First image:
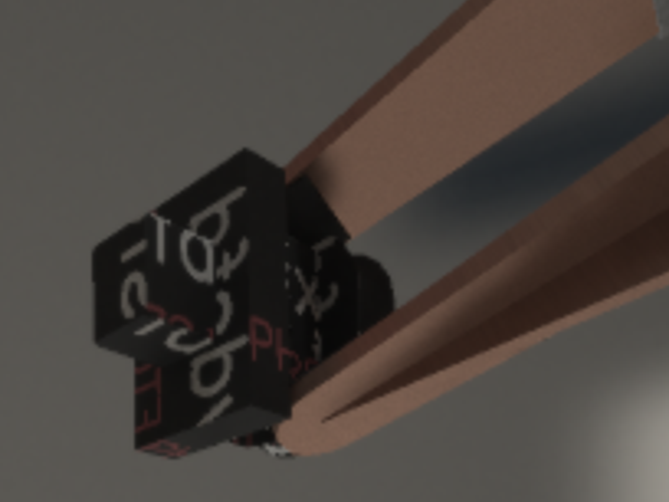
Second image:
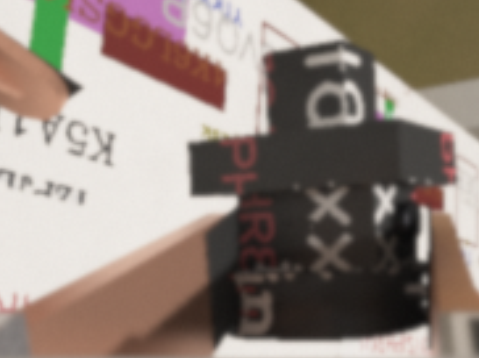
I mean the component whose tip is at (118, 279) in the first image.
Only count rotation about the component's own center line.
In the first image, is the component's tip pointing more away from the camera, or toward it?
Toward

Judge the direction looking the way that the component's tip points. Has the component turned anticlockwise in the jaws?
Yes

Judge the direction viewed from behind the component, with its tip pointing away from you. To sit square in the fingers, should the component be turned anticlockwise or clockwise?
Clockwise
